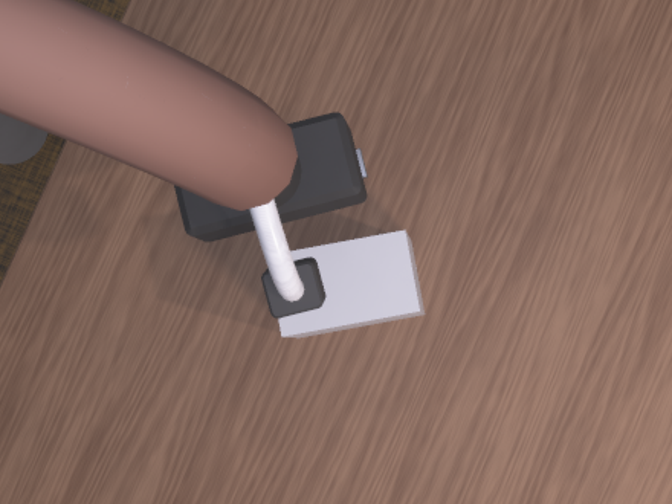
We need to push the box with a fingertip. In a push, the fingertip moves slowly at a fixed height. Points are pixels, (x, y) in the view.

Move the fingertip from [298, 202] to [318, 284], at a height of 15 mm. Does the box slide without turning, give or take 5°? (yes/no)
no
